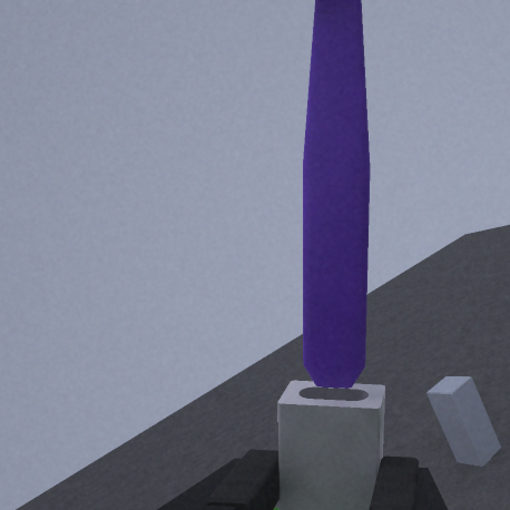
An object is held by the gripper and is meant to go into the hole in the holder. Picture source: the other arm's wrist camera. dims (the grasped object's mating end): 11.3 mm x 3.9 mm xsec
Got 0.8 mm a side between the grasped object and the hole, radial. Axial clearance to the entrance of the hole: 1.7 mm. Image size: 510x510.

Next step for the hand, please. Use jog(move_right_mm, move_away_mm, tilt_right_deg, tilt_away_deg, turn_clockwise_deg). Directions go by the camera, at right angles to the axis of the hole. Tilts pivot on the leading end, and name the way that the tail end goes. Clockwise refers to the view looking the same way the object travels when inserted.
jog(0.0, 0.0, 0, 0, 0)
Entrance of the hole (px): (333, 393)
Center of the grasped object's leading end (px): (334, 385)
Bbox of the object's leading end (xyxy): [315, 382, 352, 388]
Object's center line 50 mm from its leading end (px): (337, 103)
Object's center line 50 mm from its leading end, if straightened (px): (338, 103)
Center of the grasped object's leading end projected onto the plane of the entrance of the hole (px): (334, 393)
